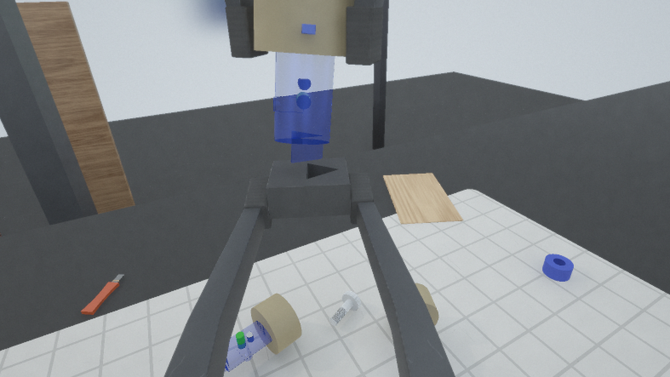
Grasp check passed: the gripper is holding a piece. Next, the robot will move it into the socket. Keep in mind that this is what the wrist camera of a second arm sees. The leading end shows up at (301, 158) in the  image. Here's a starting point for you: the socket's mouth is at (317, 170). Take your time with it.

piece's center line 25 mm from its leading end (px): (303, 104)
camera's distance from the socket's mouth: 16.6 cm
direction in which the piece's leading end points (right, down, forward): [-0.07, 0.95, 0.31]
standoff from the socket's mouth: 6.9 mm
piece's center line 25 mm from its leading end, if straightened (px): (297, 105)
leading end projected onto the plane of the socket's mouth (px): (302, 171)

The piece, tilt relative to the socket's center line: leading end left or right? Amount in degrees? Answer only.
6° left

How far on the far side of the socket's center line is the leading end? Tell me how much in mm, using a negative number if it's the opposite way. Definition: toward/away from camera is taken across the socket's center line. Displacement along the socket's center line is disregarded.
-0.4

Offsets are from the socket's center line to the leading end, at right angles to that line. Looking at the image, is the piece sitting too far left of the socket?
Yes

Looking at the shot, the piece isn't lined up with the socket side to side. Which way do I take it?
Right

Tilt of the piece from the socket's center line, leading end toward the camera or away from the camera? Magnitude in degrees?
6° toward

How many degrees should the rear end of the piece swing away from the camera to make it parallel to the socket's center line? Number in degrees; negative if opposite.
-6
